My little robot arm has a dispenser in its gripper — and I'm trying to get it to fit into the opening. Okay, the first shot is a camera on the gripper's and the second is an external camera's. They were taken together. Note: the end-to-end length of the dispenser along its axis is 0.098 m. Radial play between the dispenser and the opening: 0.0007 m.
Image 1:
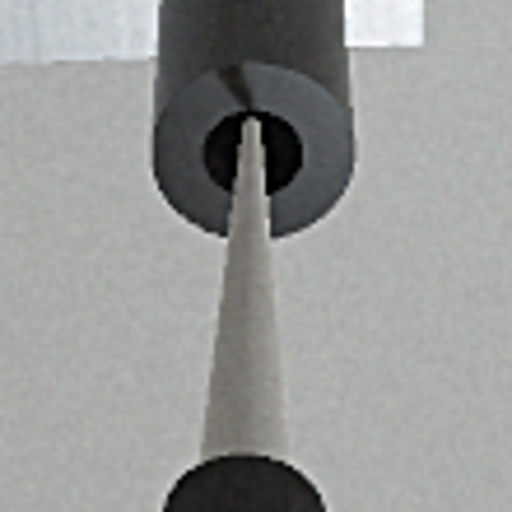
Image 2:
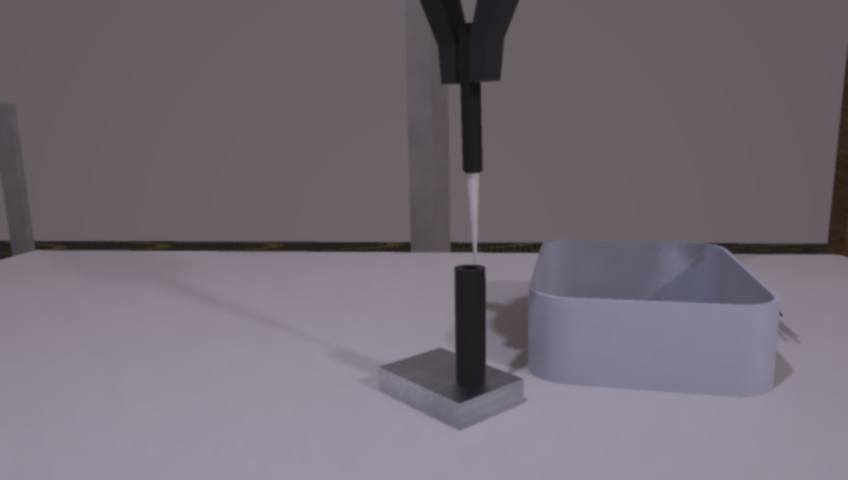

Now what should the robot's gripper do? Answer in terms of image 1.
Move the dispenser 3.1 mm further from the camera. Then push it straight in.
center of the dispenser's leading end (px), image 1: (251, 125)
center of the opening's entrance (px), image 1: (252, 154)
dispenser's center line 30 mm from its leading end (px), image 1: (246, 405)
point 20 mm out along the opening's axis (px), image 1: (253, 325)
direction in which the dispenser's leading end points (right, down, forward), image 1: [0.03, -0.50, 0.87]
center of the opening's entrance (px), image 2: (469, 267)
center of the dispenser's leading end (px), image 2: (475, 262)
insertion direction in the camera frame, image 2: [0.02, 0.98, 0.19]
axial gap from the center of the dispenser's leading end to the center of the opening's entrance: 1.6 mm
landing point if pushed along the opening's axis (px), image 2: (475, 266)
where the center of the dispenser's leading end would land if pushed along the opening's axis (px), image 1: (251, 112)
